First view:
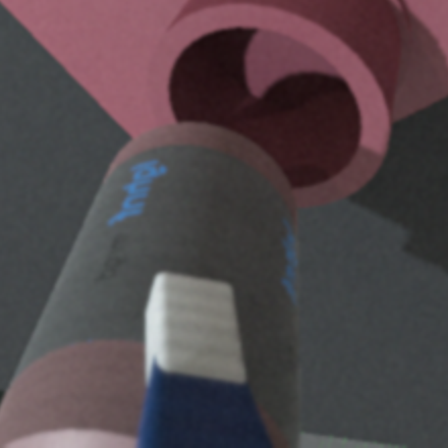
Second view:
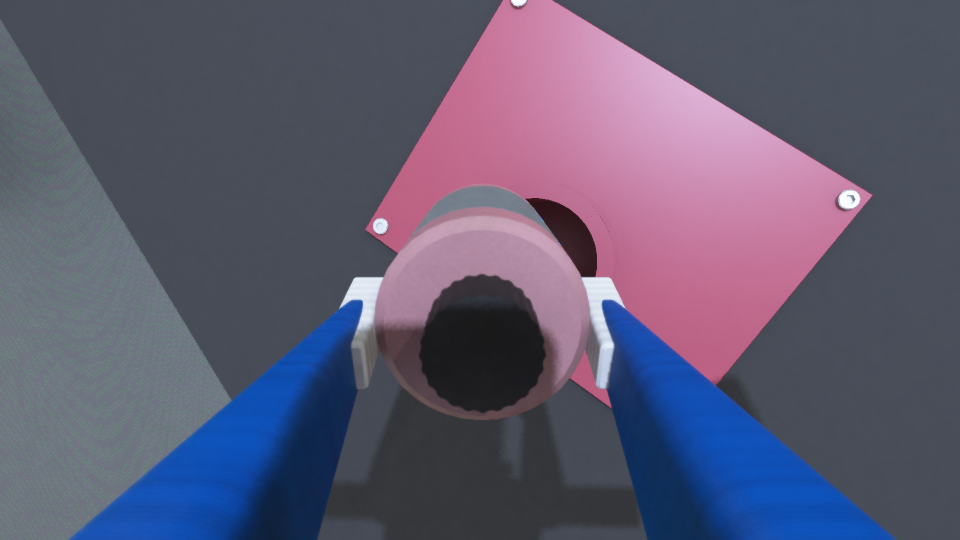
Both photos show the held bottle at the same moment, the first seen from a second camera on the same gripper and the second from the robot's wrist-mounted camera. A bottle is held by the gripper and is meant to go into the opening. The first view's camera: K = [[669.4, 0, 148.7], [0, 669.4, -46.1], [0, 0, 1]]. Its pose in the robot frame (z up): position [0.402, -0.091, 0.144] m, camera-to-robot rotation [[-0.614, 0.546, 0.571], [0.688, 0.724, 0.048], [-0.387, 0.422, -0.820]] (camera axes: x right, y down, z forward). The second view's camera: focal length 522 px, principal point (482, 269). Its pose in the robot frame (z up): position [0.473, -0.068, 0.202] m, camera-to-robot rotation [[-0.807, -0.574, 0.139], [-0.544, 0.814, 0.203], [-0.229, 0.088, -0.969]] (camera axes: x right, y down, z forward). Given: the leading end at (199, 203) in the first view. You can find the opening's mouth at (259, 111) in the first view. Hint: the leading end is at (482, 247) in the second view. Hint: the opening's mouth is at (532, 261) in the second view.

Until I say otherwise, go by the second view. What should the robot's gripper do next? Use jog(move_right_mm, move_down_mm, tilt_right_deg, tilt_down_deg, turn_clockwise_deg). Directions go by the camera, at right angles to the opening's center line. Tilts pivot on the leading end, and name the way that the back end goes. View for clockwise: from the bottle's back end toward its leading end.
jog(12.5, 5.2, -13, -9, 0)
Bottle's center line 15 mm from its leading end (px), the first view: (188, 256)
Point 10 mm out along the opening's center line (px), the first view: (246, 143)
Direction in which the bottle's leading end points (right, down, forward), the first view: [0.20, -0.26, 0.95]
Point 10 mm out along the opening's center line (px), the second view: (528, 264)
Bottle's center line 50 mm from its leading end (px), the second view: (482, 298)
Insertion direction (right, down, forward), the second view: [0.23, -0.09, 0.97]
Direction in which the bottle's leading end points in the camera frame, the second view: [0.00, -0.25, 0.97]
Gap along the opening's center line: 17 mm
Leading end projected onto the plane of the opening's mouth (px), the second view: (494, 245)
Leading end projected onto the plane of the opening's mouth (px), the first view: (225, 145)
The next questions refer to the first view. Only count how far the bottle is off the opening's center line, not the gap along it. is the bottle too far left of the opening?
yes
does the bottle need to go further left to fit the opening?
no
